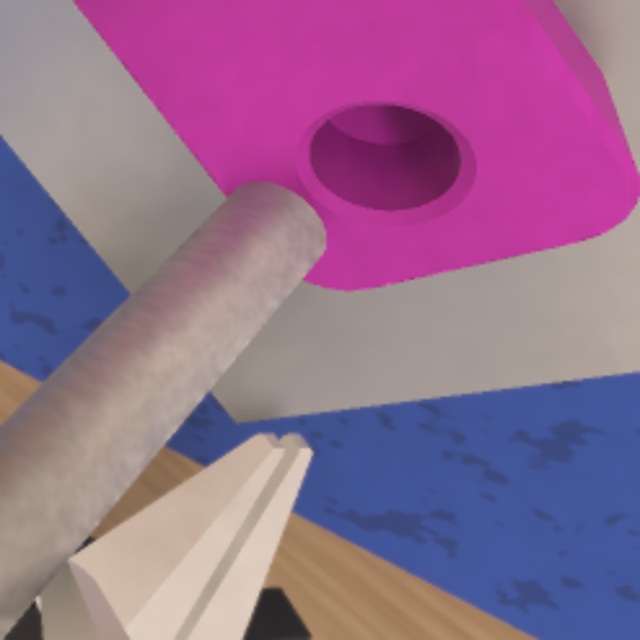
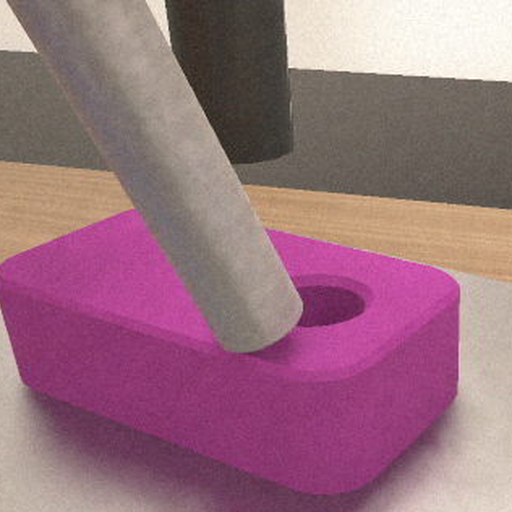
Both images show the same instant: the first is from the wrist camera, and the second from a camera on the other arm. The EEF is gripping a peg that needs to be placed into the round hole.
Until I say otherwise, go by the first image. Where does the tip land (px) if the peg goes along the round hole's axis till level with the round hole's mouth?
[280, 210]
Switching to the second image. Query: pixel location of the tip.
[262, 325]
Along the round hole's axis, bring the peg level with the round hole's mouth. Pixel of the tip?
[264, 338]
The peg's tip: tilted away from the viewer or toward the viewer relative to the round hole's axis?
Away
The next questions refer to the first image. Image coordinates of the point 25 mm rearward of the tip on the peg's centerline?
[181, 327]
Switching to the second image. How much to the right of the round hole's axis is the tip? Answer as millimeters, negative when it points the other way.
-8.2
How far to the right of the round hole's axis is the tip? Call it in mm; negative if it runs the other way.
-8.2
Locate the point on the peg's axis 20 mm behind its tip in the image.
[199, 215]
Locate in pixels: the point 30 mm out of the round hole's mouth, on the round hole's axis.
[299, 115]
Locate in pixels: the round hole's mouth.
[313, 298]
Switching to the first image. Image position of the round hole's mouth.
[381, 165]
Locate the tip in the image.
[278, 220]
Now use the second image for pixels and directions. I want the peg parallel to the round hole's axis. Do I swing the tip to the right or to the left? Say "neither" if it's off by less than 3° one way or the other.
Left
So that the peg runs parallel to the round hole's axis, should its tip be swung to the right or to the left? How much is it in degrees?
Left, 19.5°
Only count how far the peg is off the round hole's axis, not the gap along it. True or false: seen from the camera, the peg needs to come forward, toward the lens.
False
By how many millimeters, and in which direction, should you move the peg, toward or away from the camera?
12.7 mm away from the camera
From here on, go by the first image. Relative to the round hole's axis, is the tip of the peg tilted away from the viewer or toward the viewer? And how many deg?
Toward, 1.1°
